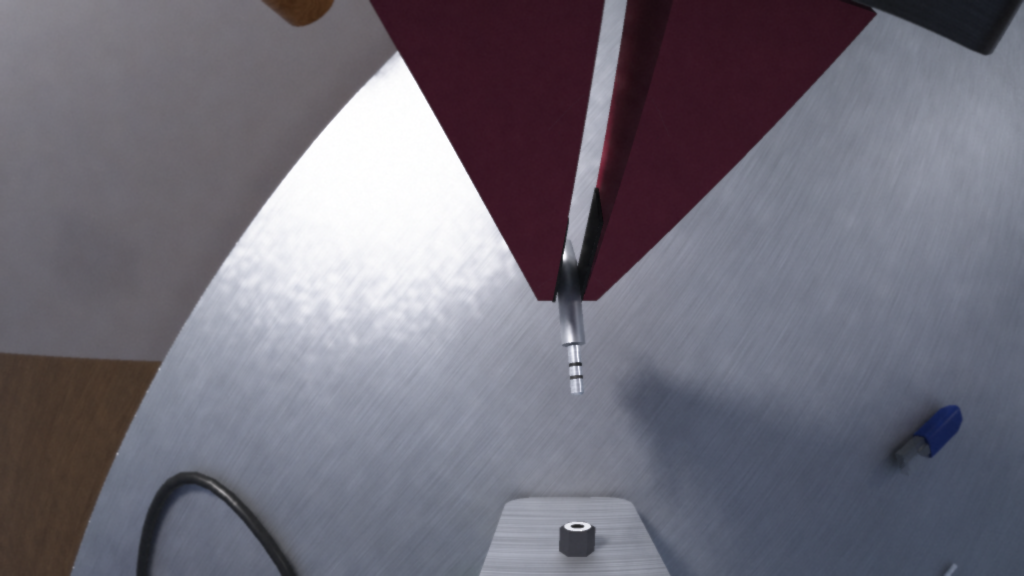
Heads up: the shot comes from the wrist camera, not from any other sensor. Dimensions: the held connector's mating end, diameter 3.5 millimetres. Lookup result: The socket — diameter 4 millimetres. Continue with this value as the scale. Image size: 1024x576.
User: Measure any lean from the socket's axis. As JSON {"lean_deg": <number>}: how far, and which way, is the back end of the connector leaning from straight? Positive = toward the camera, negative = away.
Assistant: {"lean_deg": -10.1}

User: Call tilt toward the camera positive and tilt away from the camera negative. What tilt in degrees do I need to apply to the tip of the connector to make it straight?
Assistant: -10.1°

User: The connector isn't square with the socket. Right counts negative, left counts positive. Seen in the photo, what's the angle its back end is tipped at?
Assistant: 4.5°

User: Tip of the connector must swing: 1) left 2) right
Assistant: 1
